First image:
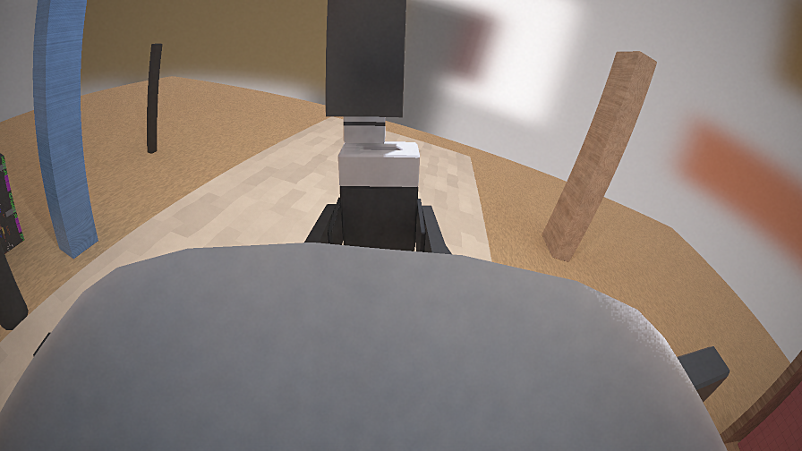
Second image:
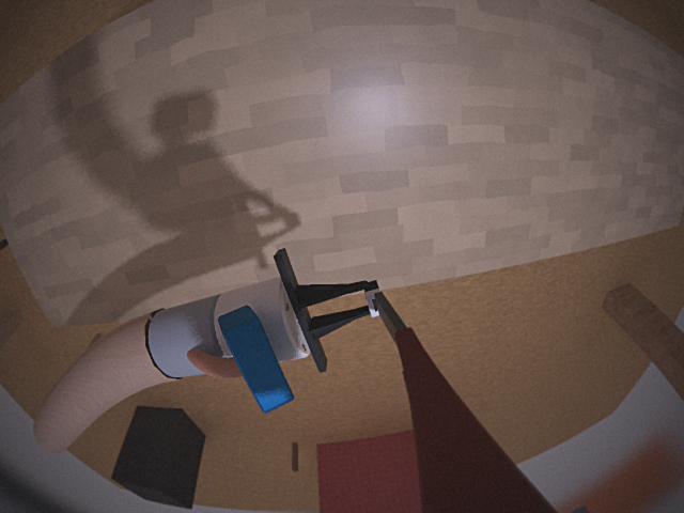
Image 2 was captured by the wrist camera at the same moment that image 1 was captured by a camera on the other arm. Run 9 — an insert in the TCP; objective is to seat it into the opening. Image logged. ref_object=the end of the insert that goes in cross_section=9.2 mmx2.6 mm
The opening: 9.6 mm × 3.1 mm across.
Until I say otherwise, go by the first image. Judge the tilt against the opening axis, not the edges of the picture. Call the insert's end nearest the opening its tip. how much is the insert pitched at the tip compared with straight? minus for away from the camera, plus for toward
+7°
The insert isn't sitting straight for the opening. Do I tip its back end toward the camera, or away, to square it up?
Toward
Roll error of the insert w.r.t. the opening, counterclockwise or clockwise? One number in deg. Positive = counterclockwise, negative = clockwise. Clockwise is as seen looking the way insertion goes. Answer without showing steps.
-1
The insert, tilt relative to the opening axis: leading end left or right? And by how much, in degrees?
1 degree left
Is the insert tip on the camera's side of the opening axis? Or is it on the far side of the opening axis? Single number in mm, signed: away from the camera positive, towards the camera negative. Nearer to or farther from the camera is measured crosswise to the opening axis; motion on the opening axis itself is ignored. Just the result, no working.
2.6
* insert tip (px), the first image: [364, 142]
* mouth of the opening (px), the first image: [379, 147]
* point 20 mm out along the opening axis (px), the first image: [380, 54]
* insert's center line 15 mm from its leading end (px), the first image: [365, 74]
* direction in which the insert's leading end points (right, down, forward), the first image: [-0.03, 0.92, 0.39]
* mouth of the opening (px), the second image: [375, 305]
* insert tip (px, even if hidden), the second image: [378, 300]
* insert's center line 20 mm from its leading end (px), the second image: [386, 312]
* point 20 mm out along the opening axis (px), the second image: [379, 319]
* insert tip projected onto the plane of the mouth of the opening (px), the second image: [378, 299]
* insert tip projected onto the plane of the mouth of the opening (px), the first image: [364, 144]
